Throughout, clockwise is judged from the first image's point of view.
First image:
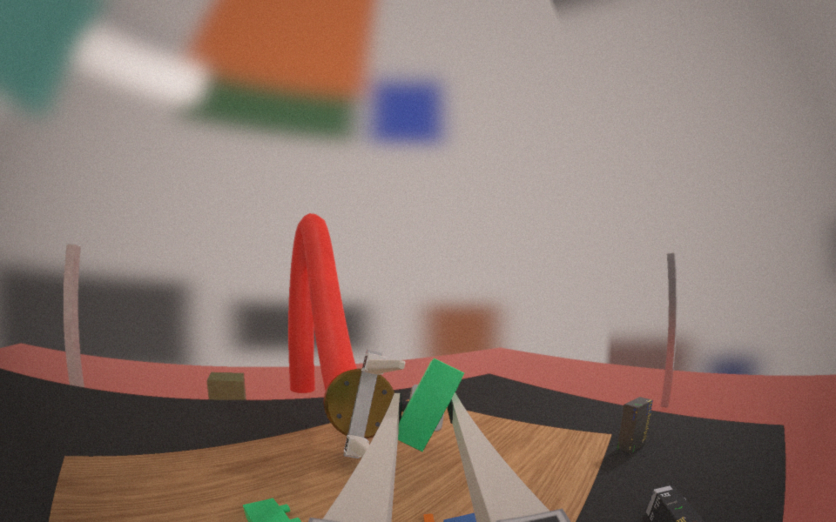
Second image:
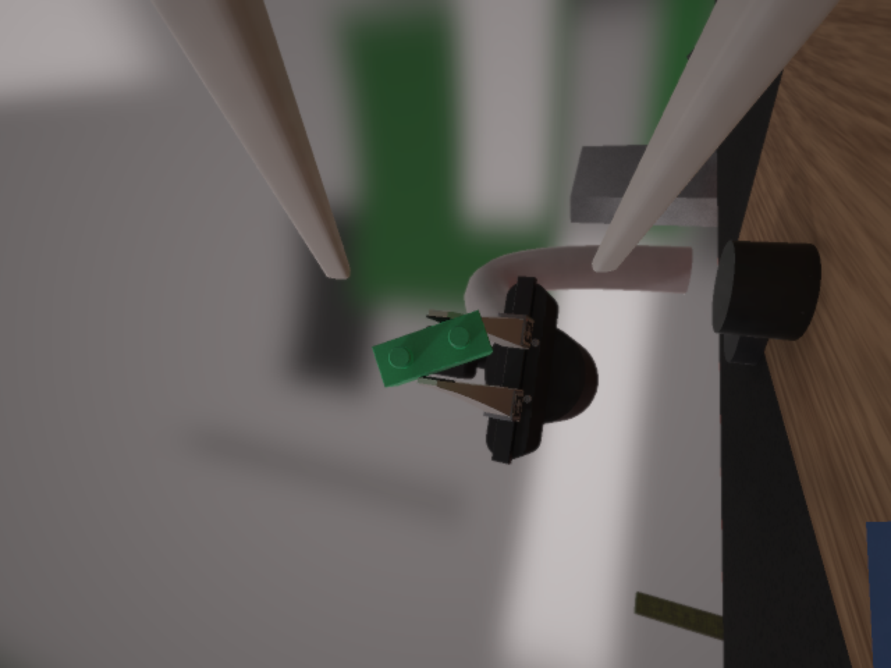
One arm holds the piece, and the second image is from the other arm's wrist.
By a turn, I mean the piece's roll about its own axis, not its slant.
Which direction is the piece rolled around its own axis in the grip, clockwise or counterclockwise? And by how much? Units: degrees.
Clockwise, 28°
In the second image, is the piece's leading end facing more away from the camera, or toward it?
Toward
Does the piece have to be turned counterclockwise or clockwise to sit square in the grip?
Counterclockwise
